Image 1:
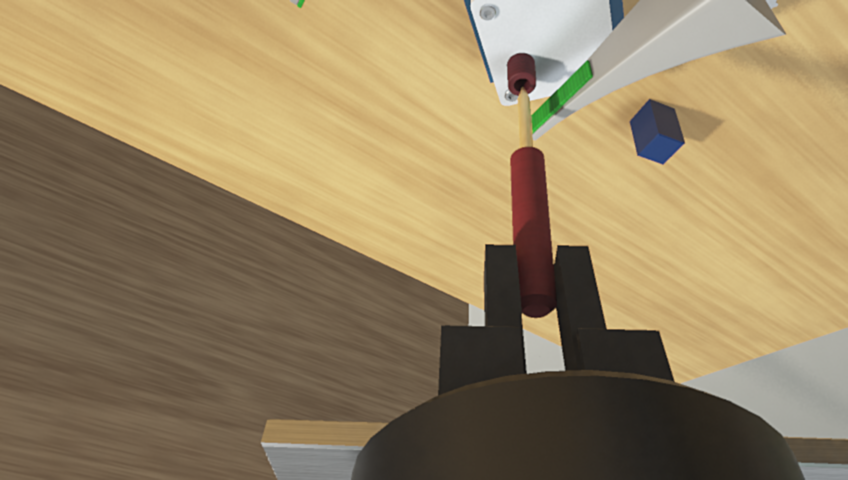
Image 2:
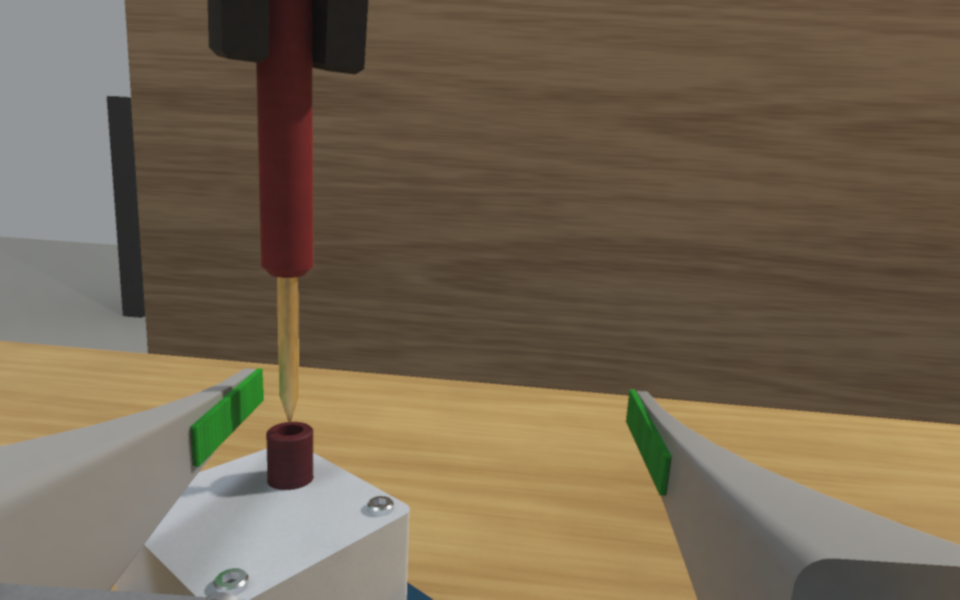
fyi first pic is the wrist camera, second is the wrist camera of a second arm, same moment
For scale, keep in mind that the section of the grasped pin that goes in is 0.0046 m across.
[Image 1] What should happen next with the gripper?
It's lined up and straight, so slide it straight in.
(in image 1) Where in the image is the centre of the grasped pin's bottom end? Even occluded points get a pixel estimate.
(523, 87)
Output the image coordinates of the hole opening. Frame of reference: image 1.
(522, 85)
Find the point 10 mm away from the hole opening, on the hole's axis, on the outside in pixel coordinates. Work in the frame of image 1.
(523, 102)
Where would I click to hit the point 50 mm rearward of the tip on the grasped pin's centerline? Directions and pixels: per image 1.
(528, 185)
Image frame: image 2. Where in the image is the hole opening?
(290, 430)
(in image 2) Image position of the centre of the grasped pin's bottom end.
(289, 422)
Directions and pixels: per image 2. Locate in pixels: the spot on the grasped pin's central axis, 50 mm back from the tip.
(286, 211)
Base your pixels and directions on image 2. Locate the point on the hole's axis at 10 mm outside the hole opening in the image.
(289, 390)
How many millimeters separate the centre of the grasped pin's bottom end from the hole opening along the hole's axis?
2.3 mm
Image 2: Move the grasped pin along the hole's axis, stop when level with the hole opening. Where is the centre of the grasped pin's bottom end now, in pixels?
(289, 431)
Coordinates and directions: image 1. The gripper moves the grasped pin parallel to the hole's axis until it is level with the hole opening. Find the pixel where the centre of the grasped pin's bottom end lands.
(522, 83)
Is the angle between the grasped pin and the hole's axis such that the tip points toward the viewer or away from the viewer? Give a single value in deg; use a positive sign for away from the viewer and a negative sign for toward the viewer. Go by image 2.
0
